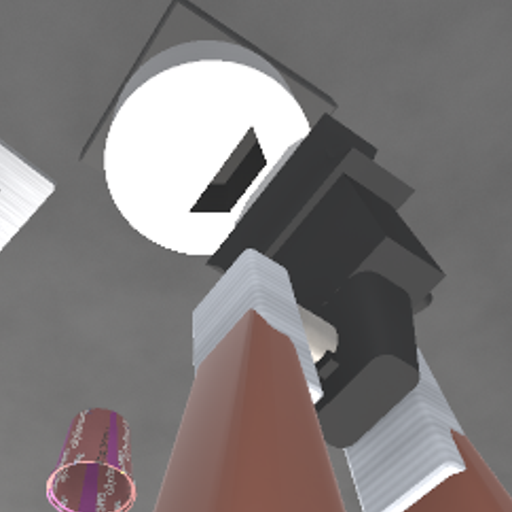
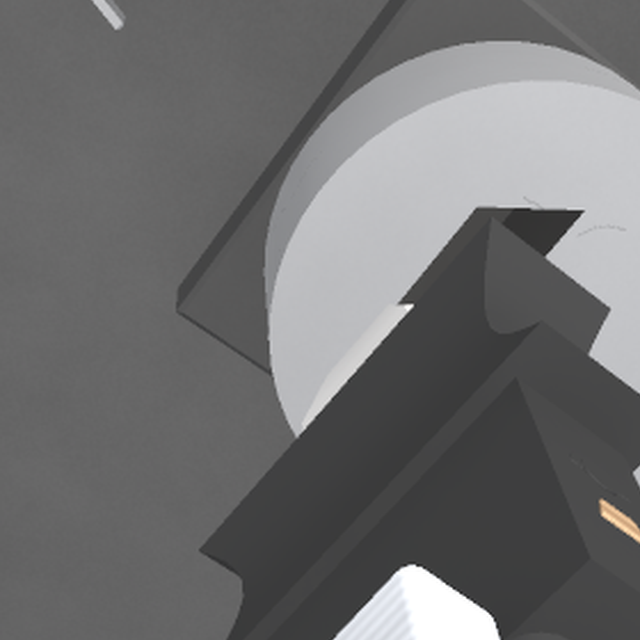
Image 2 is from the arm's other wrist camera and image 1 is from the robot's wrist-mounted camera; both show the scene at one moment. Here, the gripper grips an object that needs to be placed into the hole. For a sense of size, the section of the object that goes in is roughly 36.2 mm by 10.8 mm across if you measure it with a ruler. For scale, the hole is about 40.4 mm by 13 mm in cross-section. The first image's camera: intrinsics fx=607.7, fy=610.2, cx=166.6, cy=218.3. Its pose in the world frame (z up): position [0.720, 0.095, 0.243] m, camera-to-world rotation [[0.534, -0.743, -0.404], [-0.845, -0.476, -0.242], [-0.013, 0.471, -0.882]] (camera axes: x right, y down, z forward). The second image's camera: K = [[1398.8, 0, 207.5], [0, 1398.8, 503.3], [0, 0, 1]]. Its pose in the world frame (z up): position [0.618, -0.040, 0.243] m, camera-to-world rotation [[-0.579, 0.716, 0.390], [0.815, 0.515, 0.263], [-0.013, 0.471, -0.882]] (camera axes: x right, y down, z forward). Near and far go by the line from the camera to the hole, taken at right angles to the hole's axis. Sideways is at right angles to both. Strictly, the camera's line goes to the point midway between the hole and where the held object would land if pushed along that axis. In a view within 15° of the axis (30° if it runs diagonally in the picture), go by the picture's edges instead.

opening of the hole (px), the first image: [233, 179]
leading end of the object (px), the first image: [275, 178]
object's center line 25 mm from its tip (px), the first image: [287, 209]
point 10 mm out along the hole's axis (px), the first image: [235, 191]
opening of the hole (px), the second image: [459, 293]
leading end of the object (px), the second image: [375, 353]
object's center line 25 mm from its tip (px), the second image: [393, 435]
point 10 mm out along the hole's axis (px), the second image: [469, 317]
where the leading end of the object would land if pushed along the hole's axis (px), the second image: [368, 324]
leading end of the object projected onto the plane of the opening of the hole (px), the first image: [271, 165]
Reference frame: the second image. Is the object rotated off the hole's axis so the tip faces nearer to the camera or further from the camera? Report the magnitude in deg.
2.7 deg nearer
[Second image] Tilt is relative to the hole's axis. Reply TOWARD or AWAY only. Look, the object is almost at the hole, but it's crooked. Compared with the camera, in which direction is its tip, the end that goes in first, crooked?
TOWARD
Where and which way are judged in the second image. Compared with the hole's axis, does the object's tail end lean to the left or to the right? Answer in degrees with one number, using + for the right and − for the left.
-0.9
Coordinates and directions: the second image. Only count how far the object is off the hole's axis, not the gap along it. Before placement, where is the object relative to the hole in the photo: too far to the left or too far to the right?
It's too far to the left.
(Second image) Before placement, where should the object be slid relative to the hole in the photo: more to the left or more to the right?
It should be slid more to the right.
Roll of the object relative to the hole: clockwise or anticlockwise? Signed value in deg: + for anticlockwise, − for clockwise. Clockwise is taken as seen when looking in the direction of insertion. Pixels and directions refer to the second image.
-1.1
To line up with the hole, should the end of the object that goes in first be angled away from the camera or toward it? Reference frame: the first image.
toward
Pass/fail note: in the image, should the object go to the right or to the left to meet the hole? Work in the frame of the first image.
To the left
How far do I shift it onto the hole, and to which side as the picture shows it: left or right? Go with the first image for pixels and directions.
14.0 mm to the left
